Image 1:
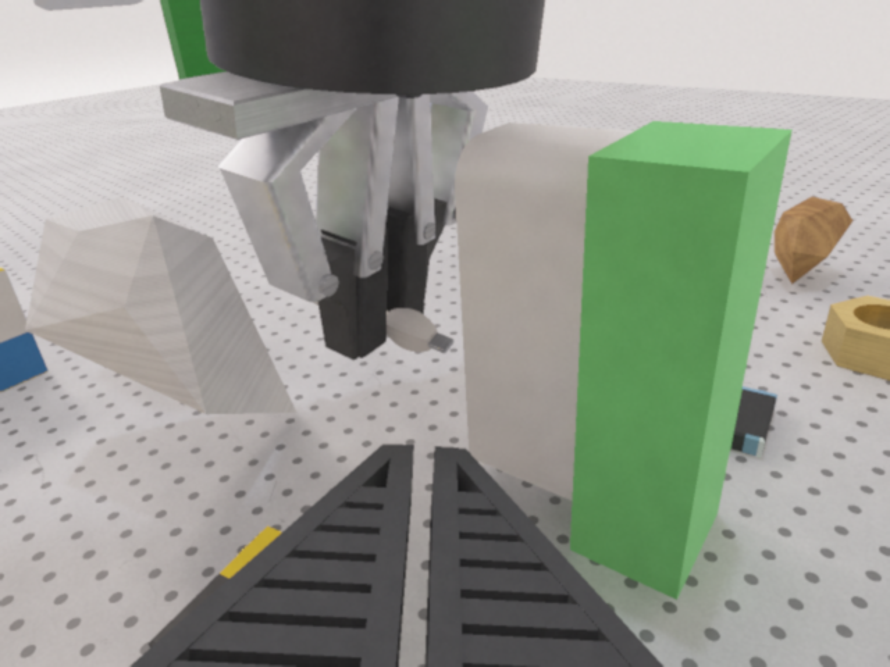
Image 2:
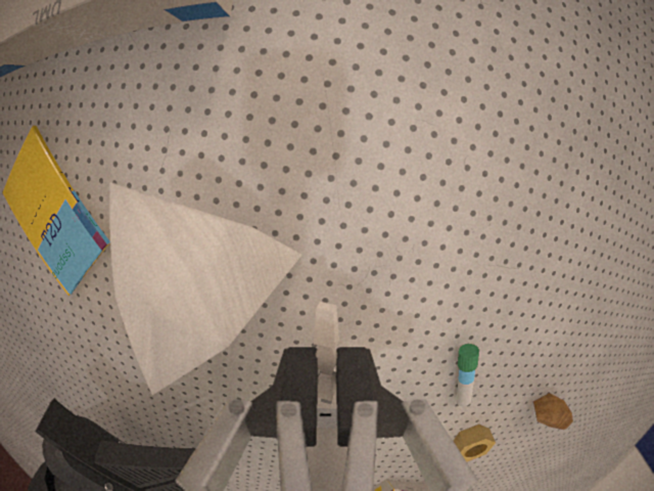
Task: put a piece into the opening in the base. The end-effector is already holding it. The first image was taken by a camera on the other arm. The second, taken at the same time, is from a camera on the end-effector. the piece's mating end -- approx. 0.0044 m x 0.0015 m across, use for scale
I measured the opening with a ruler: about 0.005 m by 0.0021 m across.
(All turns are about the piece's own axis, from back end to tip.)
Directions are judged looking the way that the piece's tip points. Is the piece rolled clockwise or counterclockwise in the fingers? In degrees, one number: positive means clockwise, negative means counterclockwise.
18
